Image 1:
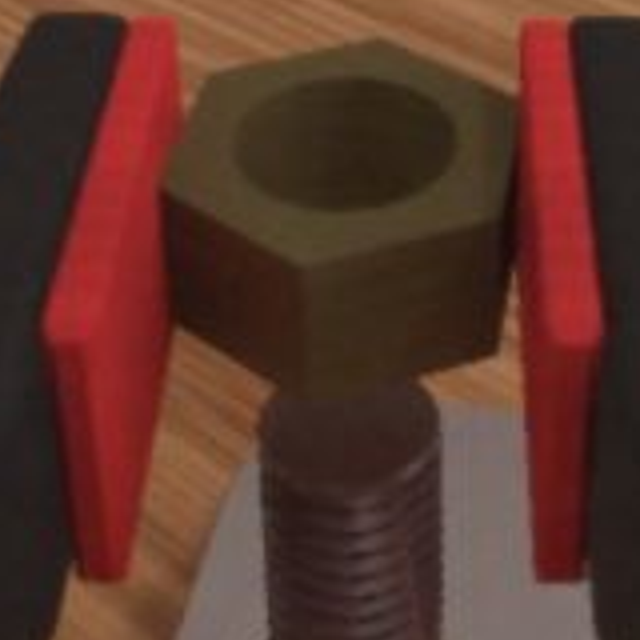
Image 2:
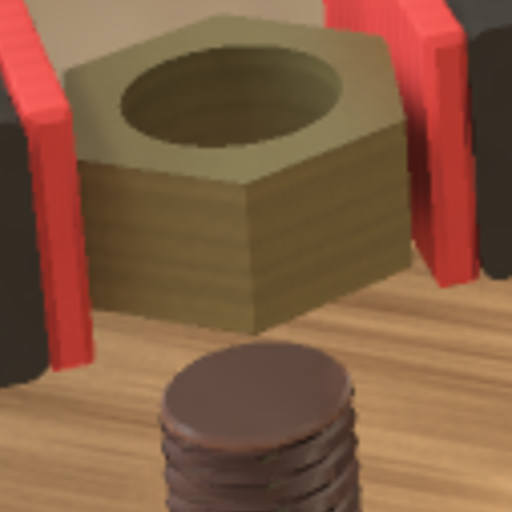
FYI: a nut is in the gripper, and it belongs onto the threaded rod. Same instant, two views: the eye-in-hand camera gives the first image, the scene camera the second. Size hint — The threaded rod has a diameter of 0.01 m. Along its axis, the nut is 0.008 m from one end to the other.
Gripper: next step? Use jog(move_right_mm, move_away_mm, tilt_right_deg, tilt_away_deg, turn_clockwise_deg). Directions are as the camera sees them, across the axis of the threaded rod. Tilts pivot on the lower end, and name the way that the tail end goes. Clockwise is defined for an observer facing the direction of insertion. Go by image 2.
jog(0.1, 0.7, 0, 0, 0)
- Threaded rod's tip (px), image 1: (349, 419)
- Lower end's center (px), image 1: (350, 279)
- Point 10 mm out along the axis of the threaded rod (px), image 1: (344, 269)
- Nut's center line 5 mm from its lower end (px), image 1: (347, 199)
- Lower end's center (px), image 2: (242, 245)
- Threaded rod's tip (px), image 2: (256, 388)
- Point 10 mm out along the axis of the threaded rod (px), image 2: (242, 217)
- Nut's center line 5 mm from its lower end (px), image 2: (236, 157)
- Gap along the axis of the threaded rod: 9 mm
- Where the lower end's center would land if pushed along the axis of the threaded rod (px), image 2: (254, 396)
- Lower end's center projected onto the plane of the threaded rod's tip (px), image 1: (354, 410)
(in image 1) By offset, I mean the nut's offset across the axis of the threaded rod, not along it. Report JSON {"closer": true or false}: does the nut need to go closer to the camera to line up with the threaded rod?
{"closer": true}
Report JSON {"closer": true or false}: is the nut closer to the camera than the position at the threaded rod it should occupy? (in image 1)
{"closer": false}
